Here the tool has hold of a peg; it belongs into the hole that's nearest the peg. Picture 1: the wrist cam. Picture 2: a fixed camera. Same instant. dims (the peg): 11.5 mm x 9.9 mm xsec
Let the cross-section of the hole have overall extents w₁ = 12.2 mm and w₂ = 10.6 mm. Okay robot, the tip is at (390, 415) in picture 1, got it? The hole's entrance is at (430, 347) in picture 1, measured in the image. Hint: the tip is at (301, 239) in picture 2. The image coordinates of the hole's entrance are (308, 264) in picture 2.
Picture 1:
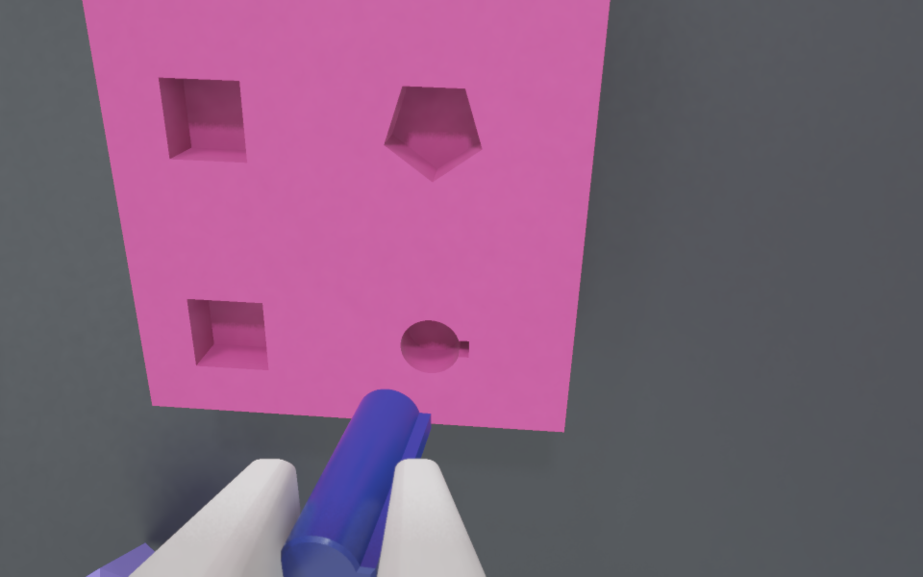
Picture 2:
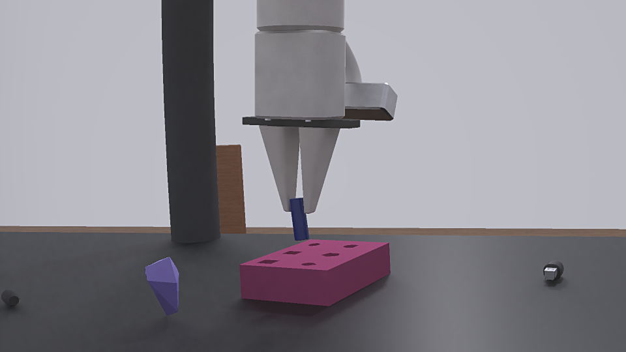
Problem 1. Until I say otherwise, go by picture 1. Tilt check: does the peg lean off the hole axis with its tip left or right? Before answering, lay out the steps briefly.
Tip at (390, 415)
30 mm back along its center line: (324, 559)
If it were straight, that would be at (348, 562)
The difference has a component of 23.7 px left
At about 8.71 px/mm, that's 23.7 / 8.71 = 2.7 mm
Its back end leans asin(2.7 / 30) = 5° that way, so its tip points right
=> Right

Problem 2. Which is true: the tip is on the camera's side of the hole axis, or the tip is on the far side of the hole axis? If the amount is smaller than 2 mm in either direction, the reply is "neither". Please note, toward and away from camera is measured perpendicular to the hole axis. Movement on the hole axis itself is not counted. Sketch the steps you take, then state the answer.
Picture 1: tip at (390, 415), hole at (430, 347)
Picture 2: tip at (301, 239), hole at (308, 264)
Let g be the gap along the axis, d the offset away from picture 1's camera, and s the offset to the right in picture 1
s ≈ -3.6 mm
In picture 1 it looks 11.5 mm out along the axis: 0.49 g + 0.87 d + 0.03 s = 11.5
In picture 2 it looks 18.9 mm out along the axis: 0.98 g - 0.15 d - 0.13 s = 18.9
Solving: g = 19.2 mm, d = 2.5 mm
=> Far side

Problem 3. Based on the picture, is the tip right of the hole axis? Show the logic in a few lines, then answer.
Tip at (390, 415), hole at (430, 347)
Gap along the axis ≈ 19.2 mm
Pushed straight in, it lands at (407, 354)
Its miss has a component of 20.5 px left
Scale that way ≈ 5.63 px/mm
Offset = 20.5 / 5.63 = 3.6 mm
=> No

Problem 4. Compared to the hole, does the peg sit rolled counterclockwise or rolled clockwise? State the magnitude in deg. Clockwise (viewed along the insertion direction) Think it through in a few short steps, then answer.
Across its tip, its midline runs from (356, 412) to (423, 418)
Matched to the hole, that would run from (356, 411) to (423, 419)
So it's rolled about 2° counterclockwise
=> Counterclockwise, 2 degrees
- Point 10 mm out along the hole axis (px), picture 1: (423, 376)
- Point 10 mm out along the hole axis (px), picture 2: (307, 251)
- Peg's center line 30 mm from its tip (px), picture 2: (296, 201)
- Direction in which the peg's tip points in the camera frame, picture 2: [0.13, 0.99, 0.04]
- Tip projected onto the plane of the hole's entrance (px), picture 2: (302, 264)
